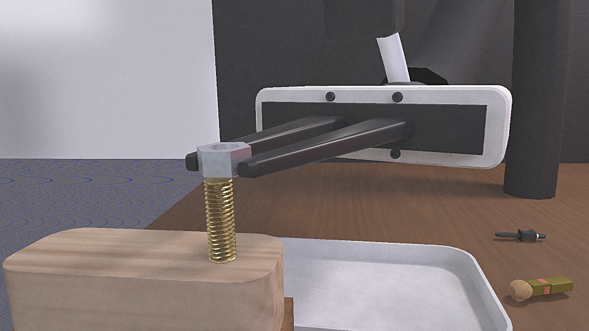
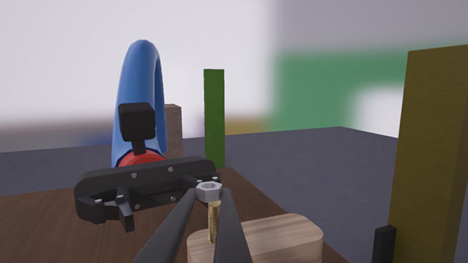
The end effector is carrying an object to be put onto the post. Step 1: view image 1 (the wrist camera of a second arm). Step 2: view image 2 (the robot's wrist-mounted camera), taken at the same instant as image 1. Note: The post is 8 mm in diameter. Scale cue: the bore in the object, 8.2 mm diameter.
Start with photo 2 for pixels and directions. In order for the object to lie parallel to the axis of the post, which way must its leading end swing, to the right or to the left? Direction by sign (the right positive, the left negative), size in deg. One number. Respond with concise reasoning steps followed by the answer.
Leading end at [209, 197]
10 mm back along its center line: [209, 180]
If it were straight, that would be at [209, 180]
The difference has a component of 0.1 px to the right
At about 1.84 px/mm, that's 0.1 / 1.84 = 0.1 mm
Its back end leans asin(0.1 / 10) = 1° that way, so its leading end points to the left
Final answer: 1
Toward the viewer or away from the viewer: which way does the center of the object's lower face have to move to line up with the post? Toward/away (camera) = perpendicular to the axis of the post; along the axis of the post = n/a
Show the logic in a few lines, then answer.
Photo 2: leading end at [209, 197], post at [215, 202]
Photo 1: leading end at [225, 171], post at [218, 179]
Let g be the gap along the axis, d the offset away from photo 2's camera, and s the offset to the right in photo 2
s ≈ -3.3 mm
In photo 2 it looks 2.9 mm out along the axis: 0.9 g + 0.43 d + 0.01 s = 2.9
In photo 1 it looks 2.0 mm out along the axis: 0.97 g - 0.2 d + 0.14 s = 2.0
Solving: g = 2.8 mm, d = 1.1 mm
Final answer: toward
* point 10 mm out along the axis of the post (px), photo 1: [215, 143]
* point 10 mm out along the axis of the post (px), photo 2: [215, 185]
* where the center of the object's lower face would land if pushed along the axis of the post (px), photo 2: [209, 202]
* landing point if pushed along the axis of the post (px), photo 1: [226, 181]
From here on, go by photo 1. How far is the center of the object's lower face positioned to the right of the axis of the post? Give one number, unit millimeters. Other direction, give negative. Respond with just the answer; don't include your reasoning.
2.1
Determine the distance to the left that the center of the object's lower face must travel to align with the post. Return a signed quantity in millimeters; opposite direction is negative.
2.1
